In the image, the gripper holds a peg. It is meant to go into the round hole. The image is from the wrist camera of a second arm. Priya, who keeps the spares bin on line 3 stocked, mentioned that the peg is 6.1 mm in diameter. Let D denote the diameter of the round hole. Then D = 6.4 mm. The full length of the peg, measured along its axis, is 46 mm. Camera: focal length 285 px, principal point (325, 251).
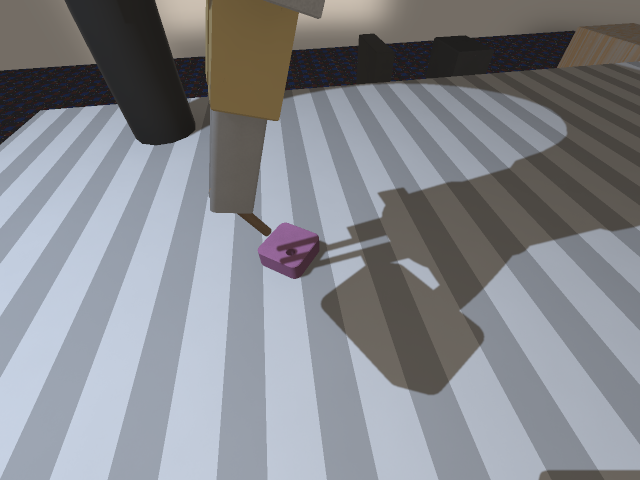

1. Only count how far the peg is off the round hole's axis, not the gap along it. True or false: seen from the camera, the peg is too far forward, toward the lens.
True

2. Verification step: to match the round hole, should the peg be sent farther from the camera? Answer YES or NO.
YES

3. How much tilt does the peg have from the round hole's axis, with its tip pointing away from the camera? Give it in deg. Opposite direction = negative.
3

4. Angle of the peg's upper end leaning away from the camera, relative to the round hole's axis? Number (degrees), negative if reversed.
-3
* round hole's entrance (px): (290, 251)
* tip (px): (267, 232)
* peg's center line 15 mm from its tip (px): (252, 219)
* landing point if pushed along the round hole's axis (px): (274, 258)
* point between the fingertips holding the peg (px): (231, 203)

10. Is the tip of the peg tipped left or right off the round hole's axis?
right

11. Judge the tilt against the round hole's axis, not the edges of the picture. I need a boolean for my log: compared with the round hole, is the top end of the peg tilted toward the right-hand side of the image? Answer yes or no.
no
